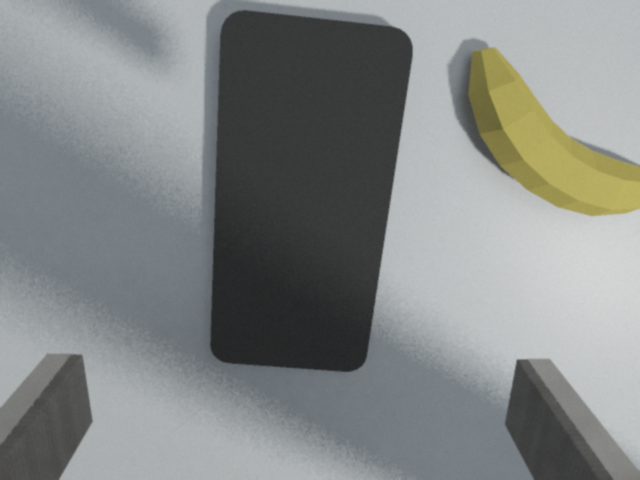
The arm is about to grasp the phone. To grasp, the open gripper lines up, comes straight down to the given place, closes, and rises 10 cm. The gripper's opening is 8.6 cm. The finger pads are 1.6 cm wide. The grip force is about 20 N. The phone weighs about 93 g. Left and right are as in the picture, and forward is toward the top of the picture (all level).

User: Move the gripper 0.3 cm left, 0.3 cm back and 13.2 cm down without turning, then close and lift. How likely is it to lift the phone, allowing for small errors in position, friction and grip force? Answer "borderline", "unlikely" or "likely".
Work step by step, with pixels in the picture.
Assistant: Open fingertips: (202, 212) and (394, 216)
Their height above the table: 0.7 cm
Way in: clear.
The fingers overlap it by 0.3 cm from their tips.
Width at the pads: 7.7 cm
Once gripped, the pads press on it head-on.
Weight: about 93 g
Center of mass: (302, 210), 0.1 cm horizontally from the middle of where it's gripped
The pads can hold that.
Answer: likely
